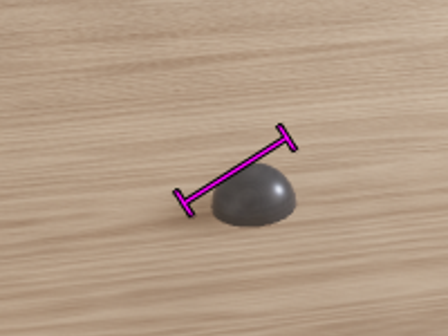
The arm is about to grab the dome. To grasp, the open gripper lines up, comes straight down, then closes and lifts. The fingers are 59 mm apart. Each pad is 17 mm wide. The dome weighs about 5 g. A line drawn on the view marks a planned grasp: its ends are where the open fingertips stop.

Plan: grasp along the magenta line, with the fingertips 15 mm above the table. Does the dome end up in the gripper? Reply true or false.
false
